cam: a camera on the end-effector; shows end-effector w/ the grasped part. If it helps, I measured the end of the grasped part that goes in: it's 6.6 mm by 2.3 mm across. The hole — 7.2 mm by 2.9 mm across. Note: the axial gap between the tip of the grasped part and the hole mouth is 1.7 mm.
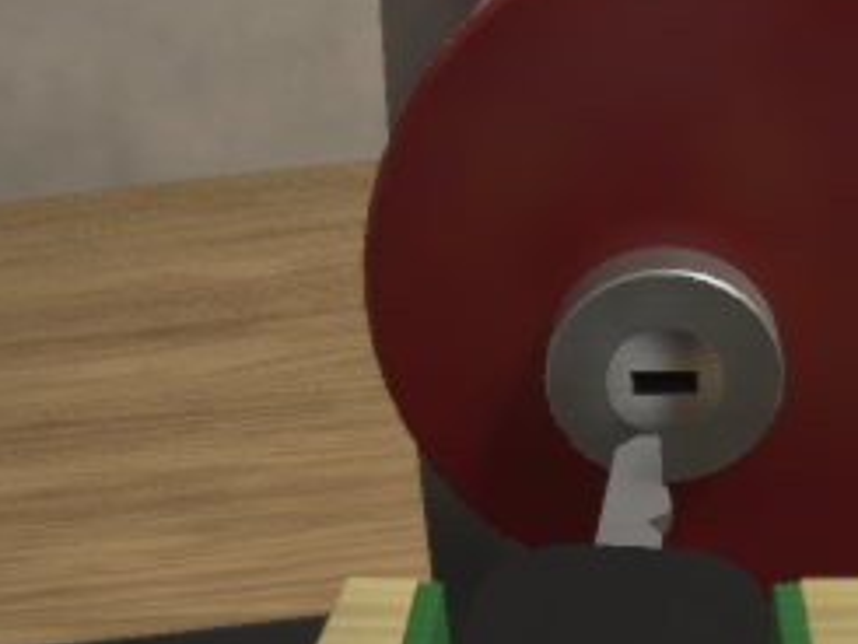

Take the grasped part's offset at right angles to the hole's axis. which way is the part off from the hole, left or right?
left

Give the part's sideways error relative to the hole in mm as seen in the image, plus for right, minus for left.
-1.7 mm

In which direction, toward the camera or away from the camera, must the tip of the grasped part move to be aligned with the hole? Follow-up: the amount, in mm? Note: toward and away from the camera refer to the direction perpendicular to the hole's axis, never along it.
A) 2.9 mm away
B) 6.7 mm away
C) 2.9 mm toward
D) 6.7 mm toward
D

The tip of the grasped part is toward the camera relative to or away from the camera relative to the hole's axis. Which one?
away

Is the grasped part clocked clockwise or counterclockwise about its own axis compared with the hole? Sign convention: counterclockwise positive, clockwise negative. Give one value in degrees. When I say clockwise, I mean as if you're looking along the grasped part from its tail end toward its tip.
0
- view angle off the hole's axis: 27°
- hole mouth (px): [665, 382]
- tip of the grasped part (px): [649, 444]
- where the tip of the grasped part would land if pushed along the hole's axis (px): [649, 436]
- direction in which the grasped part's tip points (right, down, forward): [0.08, -0.45, 0.89]
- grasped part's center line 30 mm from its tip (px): [620, 615]
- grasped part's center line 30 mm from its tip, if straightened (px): [650, 614]
